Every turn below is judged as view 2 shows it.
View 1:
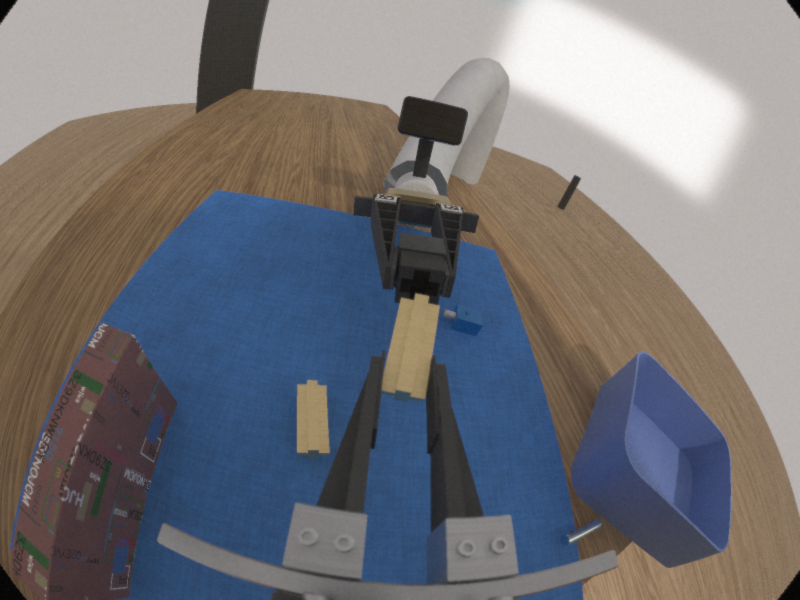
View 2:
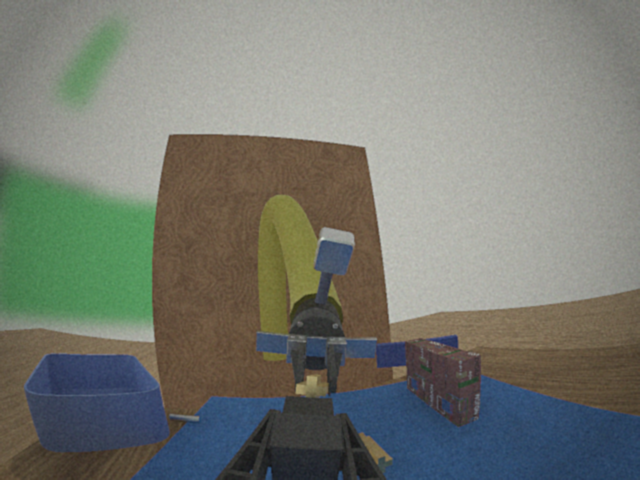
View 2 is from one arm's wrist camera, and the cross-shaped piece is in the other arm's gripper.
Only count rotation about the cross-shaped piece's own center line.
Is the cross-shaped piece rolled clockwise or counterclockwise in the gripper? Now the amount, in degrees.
clockwise, 1°
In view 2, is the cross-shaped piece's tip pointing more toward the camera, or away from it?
toward
